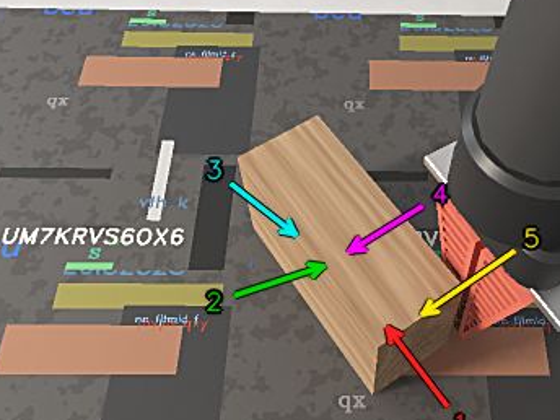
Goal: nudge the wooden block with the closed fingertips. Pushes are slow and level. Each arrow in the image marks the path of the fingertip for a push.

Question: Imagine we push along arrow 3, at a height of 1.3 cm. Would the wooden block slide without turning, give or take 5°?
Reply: Yes
